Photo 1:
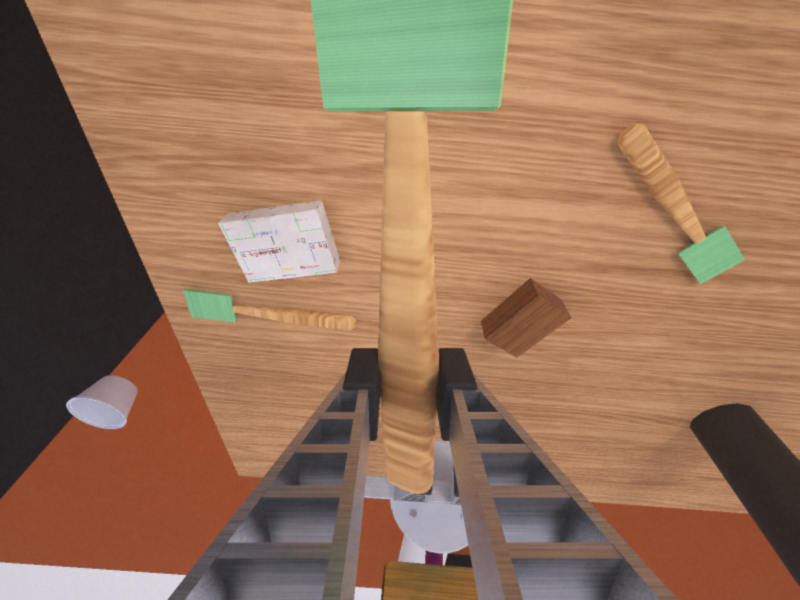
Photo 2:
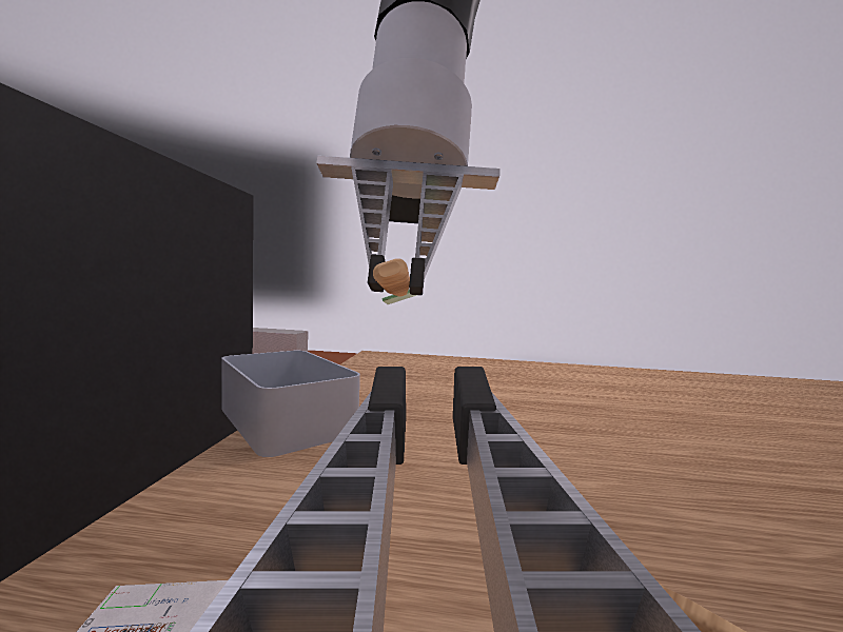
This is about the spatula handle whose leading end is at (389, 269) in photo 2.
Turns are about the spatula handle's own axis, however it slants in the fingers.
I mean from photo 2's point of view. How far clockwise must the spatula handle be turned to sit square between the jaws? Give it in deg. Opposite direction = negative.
+23
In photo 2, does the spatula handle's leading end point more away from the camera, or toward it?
toward
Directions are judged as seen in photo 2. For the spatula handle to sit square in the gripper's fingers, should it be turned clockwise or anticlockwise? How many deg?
clockwise, 23°
